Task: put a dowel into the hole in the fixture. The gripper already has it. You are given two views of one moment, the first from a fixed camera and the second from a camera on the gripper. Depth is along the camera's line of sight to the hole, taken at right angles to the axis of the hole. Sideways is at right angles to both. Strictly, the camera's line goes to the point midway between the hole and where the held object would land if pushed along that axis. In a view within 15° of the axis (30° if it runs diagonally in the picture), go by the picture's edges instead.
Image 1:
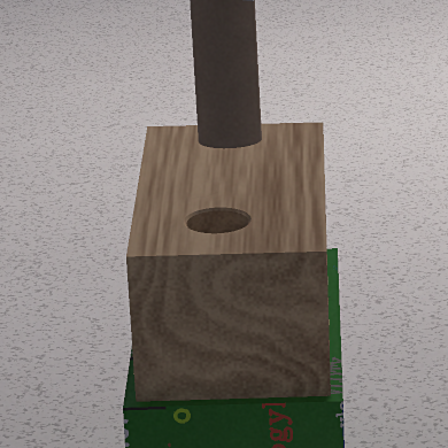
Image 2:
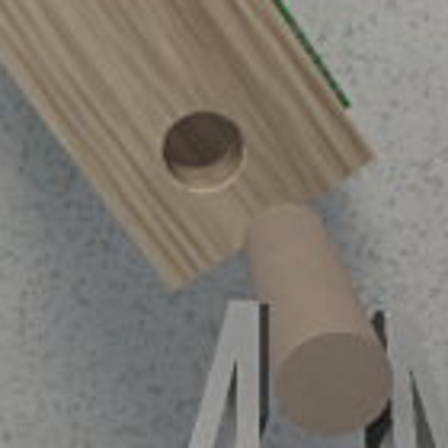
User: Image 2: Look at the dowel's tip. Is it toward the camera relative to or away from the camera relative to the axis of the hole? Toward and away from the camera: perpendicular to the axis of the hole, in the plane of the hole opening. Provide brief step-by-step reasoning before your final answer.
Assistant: Image 2: leading end at (286, 244), hole at (203, 152)
Image 1: leading end at (230, 140), hole at (217, 220)
Let g be the gap along the axis, d the offset away from image 2's camera, and s the offset to the right in image 2
s ≈ 5.9 mm
In image 2 it looks 15.8 mm out along the axis: 0.34 g + 0.94 d - 0.05 s = 15.8
In image 1 it looks 15.0 mm out along the axis: 0.92 g - 0.37 d - 0.1 s = 15.0
Solving: g = 20.8 mm, d = 9.6 mm
Final answer: away
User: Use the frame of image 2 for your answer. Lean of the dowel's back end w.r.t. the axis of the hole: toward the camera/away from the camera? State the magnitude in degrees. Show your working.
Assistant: If it were straight, the dowel would be seen about 25° from end-on
It's seen about 20° from end-on
Its back end leans 25 - 20 = 5° toward the camera, so its leading end points away from the camera
Final answer: toward, 5°
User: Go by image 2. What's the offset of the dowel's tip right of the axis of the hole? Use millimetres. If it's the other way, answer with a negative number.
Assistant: 5.9
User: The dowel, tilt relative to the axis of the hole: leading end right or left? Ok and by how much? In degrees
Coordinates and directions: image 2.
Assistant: right, 2°
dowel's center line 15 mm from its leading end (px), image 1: (225, 62)
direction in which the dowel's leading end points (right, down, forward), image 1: [0.03, 0.94, 0.34]
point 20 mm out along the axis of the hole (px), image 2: (220, 199)
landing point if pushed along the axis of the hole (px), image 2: (262, 192)
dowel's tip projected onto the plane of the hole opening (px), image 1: (234, 241)
